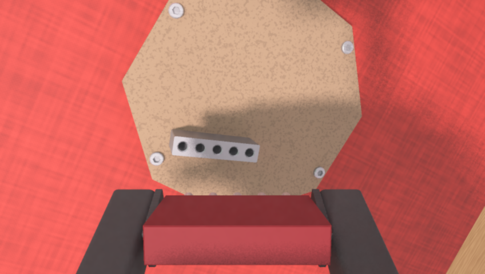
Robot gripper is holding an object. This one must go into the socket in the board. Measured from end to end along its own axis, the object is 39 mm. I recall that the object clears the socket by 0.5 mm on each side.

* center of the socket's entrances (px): [217, 149]
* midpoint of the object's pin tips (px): [237, 196]
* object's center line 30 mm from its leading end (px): [237, 230]
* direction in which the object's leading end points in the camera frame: [0.00, -0.10, 1.00]
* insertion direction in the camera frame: [-0.27, -0.23, 0.93]
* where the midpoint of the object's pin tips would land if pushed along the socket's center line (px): [208, 155]
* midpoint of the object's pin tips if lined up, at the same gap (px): [249, 188]

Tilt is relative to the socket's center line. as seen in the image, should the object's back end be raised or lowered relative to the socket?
it should be lowered.

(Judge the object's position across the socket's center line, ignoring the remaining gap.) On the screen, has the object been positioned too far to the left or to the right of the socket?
It has been positioned too far to the left.

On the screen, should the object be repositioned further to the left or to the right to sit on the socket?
It should be repositioned further to the right.

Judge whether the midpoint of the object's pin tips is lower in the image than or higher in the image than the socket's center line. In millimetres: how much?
lower, 2 mm

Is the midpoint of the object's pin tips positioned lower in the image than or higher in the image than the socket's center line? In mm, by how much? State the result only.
lower, 2 mm

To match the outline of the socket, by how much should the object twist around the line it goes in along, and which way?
Clockwise, 9°.

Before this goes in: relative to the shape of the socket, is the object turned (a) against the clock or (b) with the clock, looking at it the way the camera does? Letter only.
a

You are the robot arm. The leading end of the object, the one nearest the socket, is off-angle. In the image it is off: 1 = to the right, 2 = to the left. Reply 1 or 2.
1

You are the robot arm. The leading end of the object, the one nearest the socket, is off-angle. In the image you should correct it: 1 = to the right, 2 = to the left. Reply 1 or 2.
2
